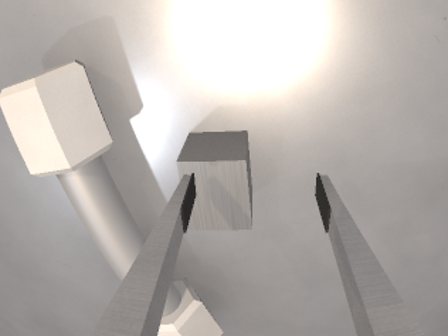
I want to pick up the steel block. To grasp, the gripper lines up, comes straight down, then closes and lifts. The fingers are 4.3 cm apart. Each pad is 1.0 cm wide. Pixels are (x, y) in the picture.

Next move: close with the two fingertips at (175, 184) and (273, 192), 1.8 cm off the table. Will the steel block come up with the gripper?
Yes
